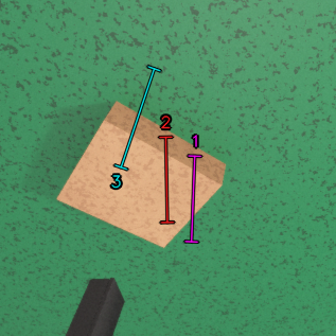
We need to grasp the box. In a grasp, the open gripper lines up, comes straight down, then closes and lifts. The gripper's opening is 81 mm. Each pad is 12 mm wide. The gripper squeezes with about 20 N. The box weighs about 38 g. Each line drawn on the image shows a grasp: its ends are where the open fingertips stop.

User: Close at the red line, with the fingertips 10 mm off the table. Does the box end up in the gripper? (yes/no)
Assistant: no
